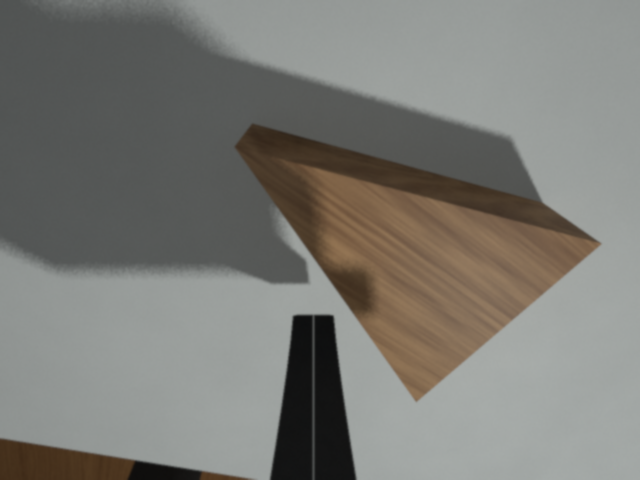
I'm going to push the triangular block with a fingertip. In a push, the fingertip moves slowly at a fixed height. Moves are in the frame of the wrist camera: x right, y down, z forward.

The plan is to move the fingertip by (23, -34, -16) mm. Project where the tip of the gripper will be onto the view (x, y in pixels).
(387, 222)

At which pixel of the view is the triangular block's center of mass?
(412, 253)

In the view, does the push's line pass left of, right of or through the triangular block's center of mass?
Left of it

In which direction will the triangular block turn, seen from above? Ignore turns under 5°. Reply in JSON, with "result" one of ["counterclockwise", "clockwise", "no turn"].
{"result": "clockwise"}

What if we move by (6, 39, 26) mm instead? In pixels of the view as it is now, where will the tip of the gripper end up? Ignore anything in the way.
(328, 401)
